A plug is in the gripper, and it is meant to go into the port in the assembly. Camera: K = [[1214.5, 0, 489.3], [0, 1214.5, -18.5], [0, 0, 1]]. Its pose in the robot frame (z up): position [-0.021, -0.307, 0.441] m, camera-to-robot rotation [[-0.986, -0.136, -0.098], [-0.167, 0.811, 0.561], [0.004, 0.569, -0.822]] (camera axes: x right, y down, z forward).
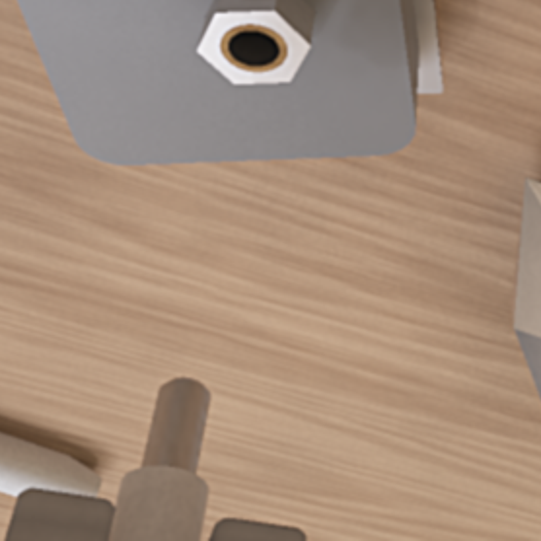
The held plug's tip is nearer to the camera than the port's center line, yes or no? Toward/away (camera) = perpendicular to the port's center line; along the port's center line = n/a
no
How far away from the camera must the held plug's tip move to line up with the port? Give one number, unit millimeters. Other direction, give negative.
-20.2
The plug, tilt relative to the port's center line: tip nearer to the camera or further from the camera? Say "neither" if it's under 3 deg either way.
neither
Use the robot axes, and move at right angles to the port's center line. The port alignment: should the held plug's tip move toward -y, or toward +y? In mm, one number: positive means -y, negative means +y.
20.0
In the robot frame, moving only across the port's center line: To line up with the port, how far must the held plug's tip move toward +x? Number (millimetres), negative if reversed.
-2.0
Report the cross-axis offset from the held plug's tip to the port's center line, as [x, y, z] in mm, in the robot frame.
[-2.0, -20.0, 2.2]
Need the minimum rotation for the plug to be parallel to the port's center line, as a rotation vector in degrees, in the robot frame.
[-1, -1, 0]
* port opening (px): (253, 48)
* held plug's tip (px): (186, 386)
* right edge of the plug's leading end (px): (204, 389)
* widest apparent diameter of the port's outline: 53 px
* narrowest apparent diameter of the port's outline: 37 px
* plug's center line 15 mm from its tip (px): (156, 528)
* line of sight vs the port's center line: 45.3 deg
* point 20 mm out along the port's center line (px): (226, 186)
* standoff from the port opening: 30.9 mm
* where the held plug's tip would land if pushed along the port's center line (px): (230, 160)
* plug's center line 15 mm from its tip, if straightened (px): (158, 529)
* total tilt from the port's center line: 0.9 deg
